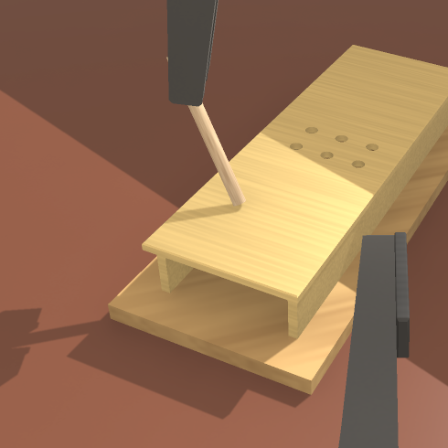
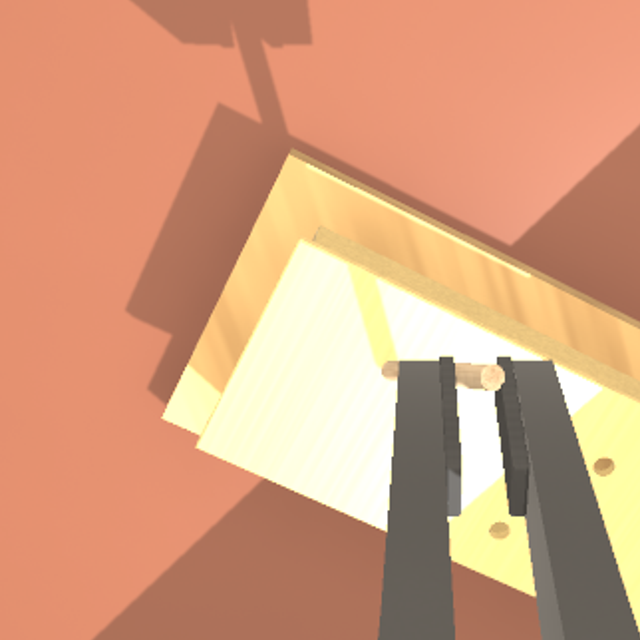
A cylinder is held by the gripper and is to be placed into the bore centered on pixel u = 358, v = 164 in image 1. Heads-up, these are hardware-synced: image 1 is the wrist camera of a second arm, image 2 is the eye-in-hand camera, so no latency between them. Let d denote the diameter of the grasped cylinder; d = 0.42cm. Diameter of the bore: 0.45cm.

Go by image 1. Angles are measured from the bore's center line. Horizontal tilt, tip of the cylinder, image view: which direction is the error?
Right
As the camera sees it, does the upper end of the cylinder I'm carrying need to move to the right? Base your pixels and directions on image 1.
Yes
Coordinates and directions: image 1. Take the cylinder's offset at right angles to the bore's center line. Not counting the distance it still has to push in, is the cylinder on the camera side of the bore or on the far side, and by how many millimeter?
On the camera side, 22.8 mm.
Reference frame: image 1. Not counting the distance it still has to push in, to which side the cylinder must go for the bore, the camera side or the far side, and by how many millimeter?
To the far side, 22.8 mm.
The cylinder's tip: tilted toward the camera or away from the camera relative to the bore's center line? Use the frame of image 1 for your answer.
toward
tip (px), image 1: (239, 203)
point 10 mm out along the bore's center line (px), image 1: (359, 139)
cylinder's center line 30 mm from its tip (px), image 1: (199, 114)
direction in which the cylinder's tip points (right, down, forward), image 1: [0.35, 0.89, 0.27]
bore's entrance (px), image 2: (499, 530)
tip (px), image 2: (391, 370)
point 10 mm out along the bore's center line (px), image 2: (503, 558)
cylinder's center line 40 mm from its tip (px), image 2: (469, 376)
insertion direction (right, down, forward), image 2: [0.00, -0.36, 0.93]
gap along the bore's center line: 1.2 mm
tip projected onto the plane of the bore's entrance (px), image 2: (391, 368)
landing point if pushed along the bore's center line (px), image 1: (239, 206)
